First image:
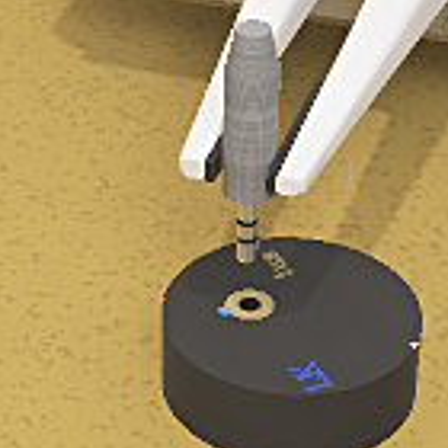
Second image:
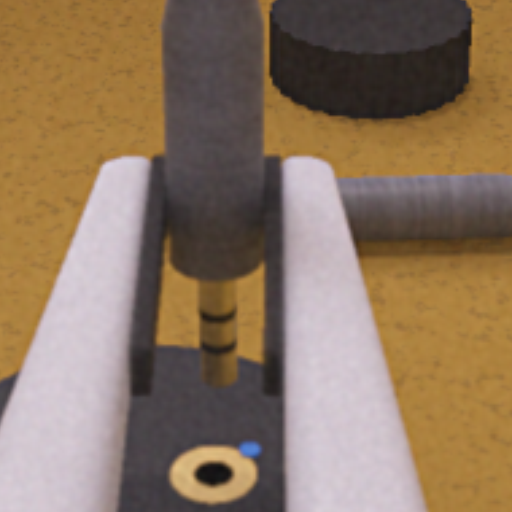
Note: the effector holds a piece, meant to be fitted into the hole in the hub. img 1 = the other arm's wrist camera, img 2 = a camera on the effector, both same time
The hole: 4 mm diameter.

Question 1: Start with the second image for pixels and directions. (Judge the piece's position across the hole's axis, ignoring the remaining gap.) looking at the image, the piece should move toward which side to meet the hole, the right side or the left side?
the left side
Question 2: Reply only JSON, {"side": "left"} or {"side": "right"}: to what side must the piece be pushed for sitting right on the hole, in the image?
{"side": "left"}
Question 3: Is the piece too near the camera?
No
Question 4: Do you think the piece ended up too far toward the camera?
No
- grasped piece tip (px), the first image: (246, 259)
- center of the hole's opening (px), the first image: (249, 304)
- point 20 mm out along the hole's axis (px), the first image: (253, 208)
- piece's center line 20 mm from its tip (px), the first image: (249, 158)
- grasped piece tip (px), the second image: (218, 380)
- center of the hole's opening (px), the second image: (213, 474)
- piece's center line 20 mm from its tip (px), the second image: (215, 199)
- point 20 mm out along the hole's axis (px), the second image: (210, 302)
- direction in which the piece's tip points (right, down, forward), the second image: [0.00, 0.88, 0.47]
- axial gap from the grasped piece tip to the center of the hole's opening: 10 mm
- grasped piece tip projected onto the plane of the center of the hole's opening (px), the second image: (220, 466)
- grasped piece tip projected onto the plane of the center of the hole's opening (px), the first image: (244, 307)
